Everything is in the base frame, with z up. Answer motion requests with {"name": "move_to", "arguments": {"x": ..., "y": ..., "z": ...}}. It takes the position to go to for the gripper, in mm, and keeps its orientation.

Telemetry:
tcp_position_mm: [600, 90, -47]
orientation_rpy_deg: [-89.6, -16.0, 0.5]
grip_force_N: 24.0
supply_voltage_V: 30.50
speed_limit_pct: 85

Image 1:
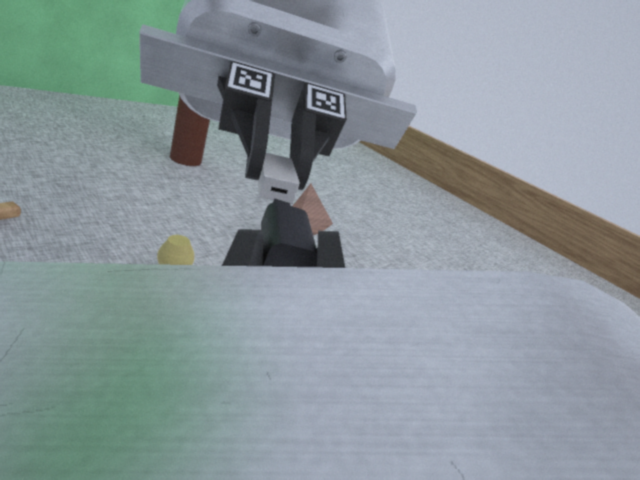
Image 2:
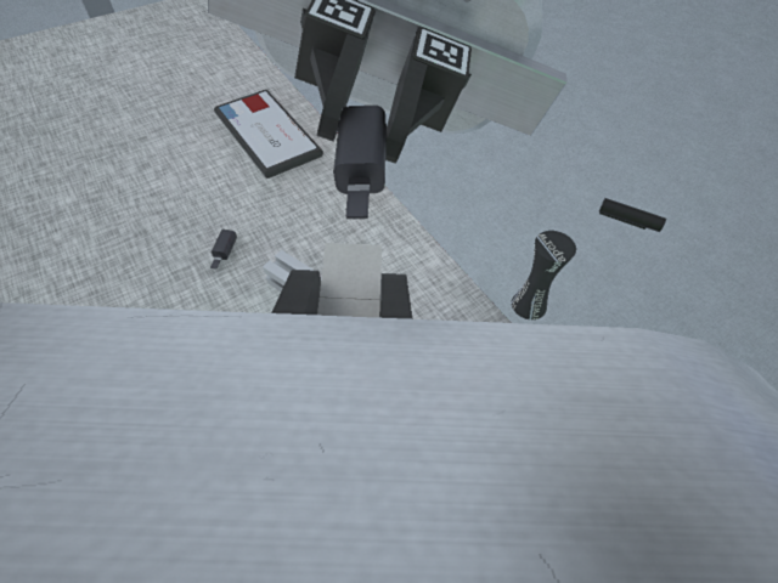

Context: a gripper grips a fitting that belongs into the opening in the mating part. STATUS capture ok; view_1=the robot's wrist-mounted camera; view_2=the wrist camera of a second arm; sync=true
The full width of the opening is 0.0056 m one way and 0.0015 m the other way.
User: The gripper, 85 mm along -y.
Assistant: {"name": "move_to", "arguments": {"x": 600, "y": 5, "z": -47}}
